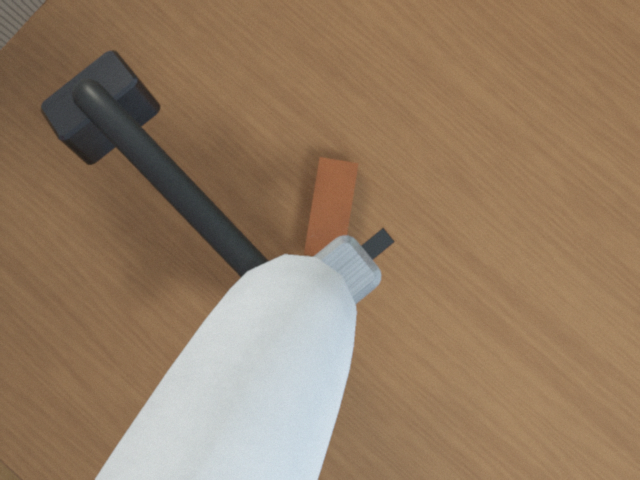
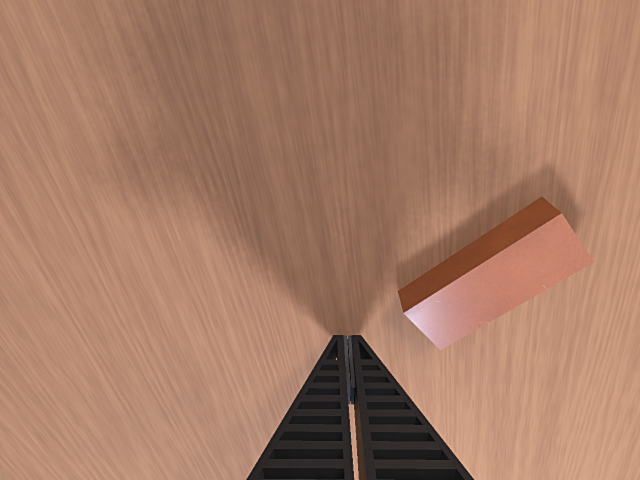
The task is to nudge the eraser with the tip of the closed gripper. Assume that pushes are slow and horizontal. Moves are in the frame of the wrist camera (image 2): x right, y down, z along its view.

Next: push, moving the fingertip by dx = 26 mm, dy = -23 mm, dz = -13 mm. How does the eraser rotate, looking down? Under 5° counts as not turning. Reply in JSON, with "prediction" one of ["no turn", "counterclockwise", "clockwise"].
{"prediction": "clockwise"}
